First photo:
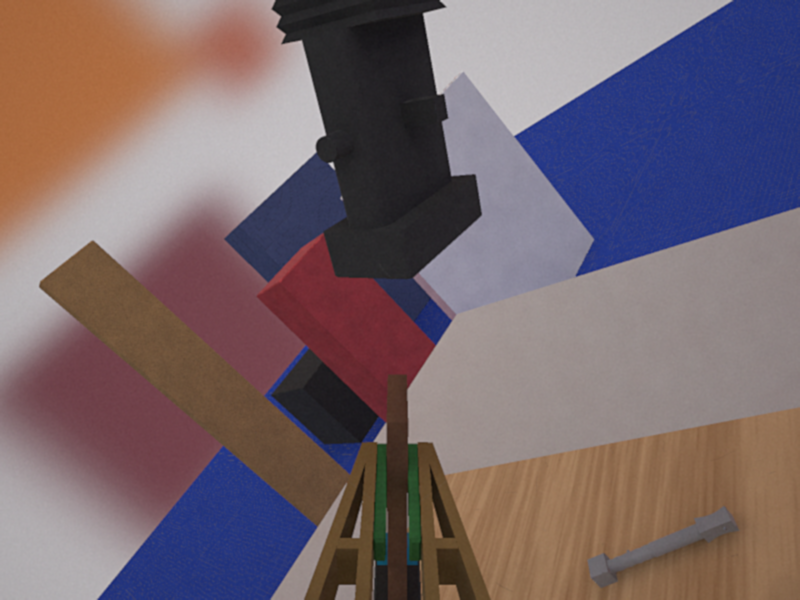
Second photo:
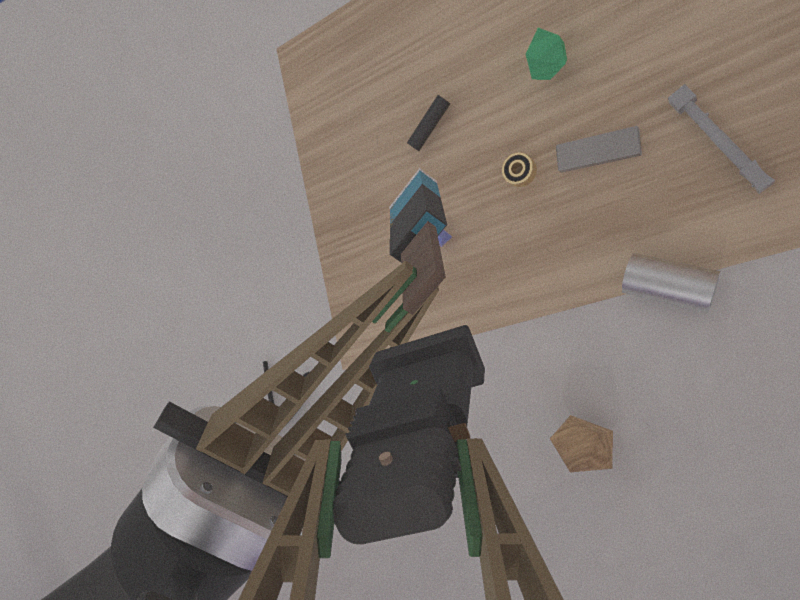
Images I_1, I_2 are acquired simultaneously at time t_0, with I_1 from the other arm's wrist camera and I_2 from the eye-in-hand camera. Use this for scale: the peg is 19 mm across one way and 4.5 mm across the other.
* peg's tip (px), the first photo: (397, 396)
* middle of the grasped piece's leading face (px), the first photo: (413, 244)
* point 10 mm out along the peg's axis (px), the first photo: (397, 356)
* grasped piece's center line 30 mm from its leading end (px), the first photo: (378, 76)
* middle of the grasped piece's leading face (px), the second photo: (429, 361)
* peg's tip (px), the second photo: (424, 293)
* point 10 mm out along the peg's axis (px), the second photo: (425, 306)
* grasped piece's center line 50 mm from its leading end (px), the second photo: (403, 459)
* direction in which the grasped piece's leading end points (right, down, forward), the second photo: [0.17, -0.35, 0.92]
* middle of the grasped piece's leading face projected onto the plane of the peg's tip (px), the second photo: (423, 306)
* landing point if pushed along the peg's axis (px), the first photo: (411, 407)
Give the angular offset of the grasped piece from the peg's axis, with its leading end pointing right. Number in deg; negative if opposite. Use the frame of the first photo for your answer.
12
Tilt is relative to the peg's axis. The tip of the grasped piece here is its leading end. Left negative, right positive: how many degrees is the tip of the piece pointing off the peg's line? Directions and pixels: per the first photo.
12°
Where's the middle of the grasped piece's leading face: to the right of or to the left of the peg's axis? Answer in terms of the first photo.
right
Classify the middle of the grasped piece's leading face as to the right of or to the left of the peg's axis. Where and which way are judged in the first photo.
right
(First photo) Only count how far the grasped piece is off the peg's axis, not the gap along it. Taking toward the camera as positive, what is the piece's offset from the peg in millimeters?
4.2 mm
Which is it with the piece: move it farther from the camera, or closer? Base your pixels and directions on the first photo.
Move it farther from the camera, 4.2 mm.
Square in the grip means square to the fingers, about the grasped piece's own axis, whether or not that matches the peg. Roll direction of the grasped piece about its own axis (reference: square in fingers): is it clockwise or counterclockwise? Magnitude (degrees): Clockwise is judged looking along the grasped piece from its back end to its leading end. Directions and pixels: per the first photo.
counterclockwise, 22°
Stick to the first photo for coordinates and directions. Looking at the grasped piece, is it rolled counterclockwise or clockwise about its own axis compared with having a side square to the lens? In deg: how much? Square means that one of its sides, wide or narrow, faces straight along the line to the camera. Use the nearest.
clockwise, 32°
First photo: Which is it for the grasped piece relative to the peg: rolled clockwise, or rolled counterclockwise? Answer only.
clockwise
